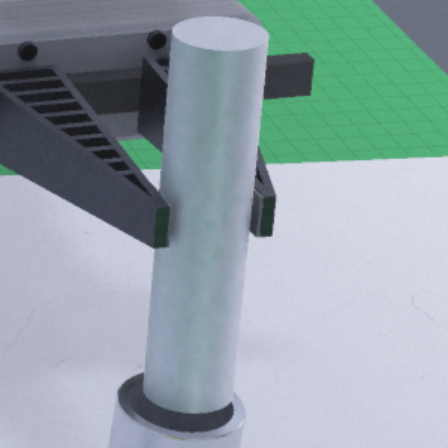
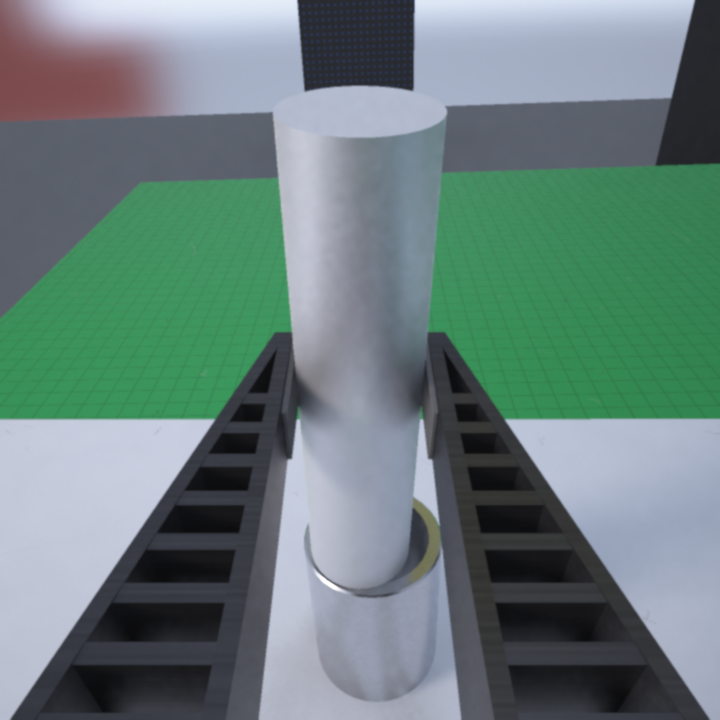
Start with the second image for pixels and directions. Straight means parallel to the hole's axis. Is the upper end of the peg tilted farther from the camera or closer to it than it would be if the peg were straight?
closer

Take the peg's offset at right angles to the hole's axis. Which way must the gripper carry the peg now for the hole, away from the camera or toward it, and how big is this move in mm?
Away from the camera, 2.9 mm.

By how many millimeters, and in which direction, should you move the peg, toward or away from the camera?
2.9 mm away from the camera

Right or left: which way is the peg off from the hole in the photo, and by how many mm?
Left, 2.8 mm

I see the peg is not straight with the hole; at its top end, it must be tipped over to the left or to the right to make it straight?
It must be tipped to the left.
